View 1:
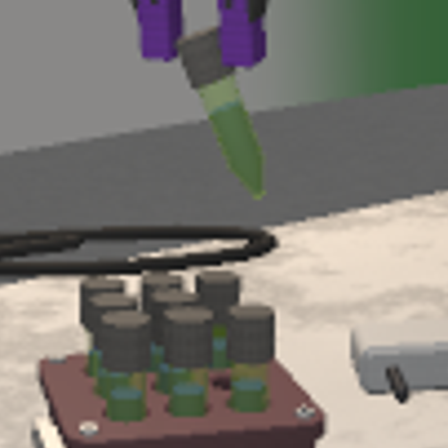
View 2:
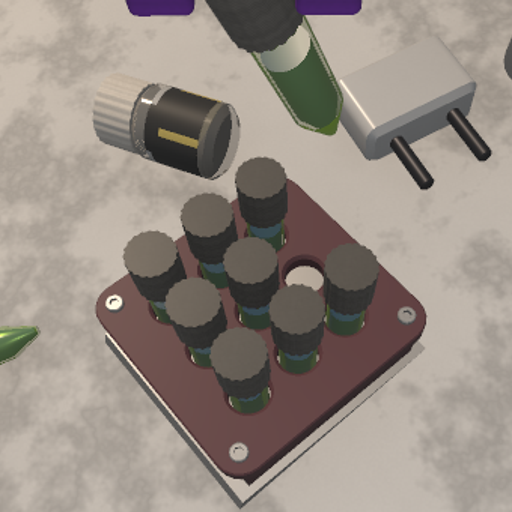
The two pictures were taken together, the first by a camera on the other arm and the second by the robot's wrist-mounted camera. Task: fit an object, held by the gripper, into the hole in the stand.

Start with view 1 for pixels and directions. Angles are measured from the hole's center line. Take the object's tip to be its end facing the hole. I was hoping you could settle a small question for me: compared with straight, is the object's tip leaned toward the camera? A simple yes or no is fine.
No
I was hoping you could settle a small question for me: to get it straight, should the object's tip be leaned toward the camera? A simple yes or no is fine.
Yes
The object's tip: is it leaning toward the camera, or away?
away
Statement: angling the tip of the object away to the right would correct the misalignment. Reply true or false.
false
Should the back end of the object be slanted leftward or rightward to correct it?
It should be slanted rightward.
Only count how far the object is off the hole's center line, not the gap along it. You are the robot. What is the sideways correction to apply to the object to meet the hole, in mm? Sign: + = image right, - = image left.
-5.4 mm
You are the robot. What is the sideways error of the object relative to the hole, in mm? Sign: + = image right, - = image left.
+5.4 mm
